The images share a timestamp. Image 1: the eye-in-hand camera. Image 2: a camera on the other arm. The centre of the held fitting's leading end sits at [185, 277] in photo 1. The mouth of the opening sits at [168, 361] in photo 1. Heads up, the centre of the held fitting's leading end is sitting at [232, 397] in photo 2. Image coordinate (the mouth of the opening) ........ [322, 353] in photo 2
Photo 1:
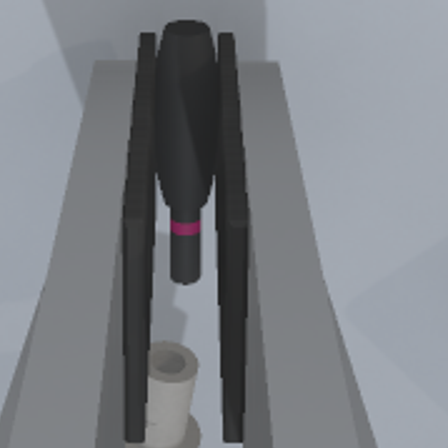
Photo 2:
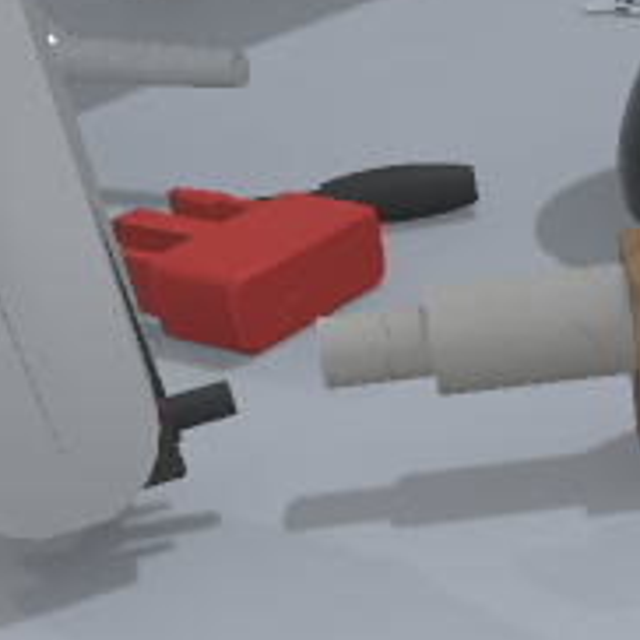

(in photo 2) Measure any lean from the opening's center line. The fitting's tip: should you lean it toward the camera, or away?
toward
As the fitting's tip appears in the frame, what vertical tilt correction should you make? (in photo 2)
Tip tilted down
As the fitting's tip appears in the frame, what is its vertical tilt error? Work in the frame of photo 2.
Tip tilted up
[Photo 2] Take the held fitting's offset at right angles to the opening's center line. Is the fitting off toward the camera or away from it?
away
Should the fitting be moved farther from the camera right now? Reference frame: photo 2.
No
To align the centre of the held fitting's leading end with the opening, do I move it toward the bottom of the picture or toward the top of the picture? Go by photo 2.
up
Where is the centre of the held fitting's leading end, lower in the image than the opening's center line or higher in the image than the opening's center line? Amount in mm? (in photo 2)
3 mm lower
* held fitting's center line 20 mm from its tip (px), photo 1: [186, 119]
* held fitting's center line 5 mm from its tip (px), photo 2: [183, 411]
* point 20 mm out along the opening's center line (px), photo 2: [117, 376]
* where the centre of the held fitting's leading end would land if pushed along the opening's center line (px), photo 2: [328, 385]
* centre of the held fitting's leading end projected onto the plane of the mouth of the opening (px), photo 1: [173, 340]
